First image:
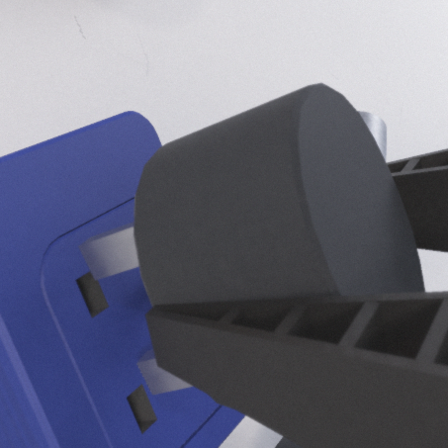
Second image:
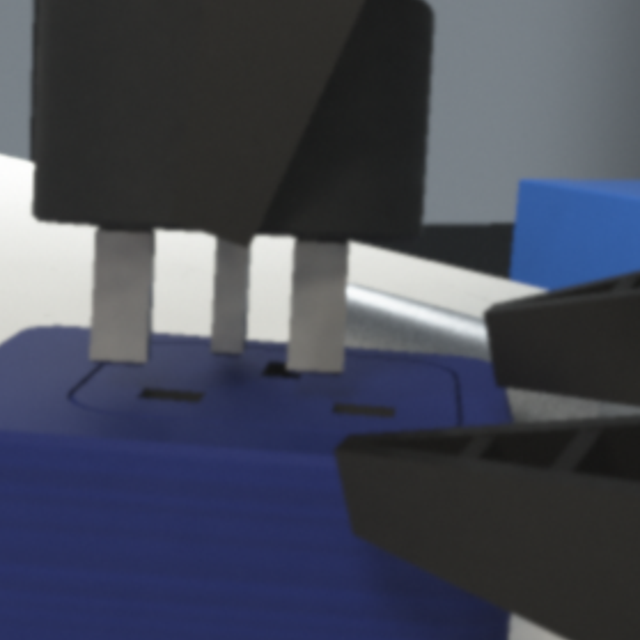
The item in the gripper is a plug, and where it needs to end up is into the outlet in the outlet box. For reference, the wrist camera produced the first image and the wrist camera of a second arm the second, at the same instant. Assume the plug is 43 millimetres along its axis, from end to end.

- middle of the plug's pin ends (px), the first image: x=145, y=292
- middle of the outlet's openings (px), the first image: x=148, y=327
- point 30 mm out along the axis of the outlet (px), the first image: x=288, y=299
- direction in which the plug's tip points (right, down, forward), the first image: [-0.83, 0.29, 0.48]
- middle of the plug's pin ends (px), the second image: x=224, y=359
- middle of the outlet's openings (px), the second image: x=276, y=383
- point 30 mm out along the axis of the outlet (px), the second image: x=291, y=134
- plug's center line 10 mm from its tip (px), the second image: x=228, y=276
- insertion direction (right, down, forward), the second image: [-0.07, 0.98, 0.18]
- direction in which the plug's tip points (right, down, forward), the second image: [-0.06, 1.00, 0.07]
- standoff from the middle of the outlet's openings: 2.4 mm
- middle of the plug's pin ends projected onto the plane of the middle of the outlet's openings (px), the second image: x=223, y=379
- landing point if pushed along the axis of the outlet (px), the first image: x=135, y=294
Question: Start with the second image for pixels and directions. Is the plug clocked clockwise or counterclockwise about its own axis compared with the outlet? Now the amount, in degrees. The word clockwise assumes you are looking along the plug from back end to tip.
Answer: 4° counterclockwise
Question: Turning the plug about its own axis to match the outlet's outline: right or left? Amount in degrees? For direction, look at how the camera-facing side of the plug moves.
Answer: 4° left
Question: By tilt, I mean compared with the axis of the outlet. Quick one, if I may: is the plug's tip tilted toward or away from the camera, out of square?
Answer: Toward
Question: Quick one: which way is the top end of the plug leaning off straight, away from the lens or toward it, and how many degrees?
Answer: Away from the lens, 7°
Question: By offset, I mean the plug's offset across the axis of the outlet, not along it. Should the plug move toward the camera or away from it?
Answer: toward
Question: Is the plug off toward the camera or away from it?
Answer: away
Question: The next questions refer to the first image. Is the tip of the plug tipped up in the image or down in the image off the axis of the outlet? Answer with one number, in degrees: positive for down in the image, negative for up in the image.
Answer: 3
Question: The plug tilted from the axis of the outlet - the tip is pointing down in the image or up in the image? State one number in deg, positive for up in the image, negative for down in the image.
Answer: -3
